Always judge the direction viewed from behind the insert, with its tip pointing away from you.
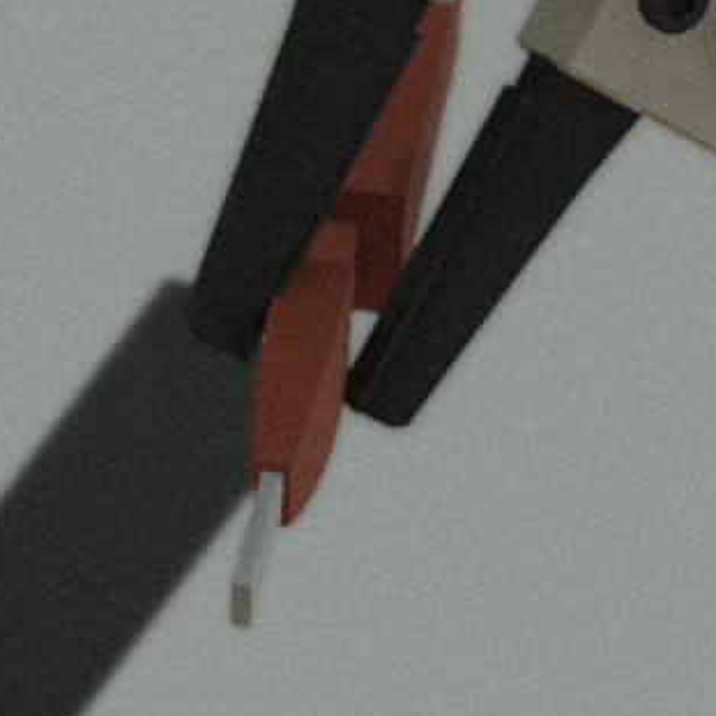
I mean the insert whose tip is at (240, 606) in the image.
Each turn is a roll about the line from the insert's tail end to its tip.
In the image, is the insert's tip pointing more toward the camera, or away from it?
toward
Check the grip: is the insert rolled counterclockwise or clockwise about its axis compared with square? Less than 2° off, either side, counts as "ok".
clockwise
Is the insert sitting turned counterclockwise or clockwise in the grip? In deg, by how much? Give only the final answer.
32° clockwise
